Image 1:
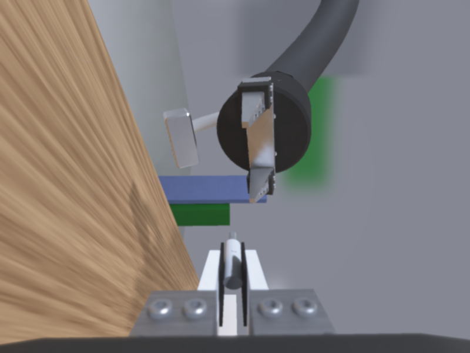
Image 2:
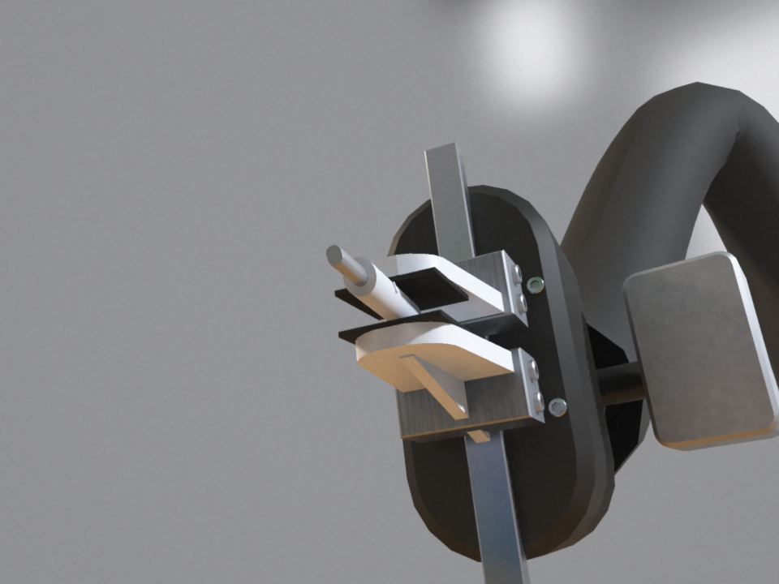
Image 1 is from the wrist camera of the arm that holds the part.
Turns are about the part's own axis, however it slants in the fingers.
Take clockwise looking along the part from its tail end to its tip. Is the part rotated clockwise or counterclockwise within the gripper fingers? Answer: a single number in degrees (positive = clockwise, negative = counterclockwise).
13

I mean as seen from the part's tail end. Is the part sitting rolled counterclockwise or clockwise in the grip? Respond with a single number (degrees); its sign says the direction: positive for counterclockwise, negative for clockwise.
-13
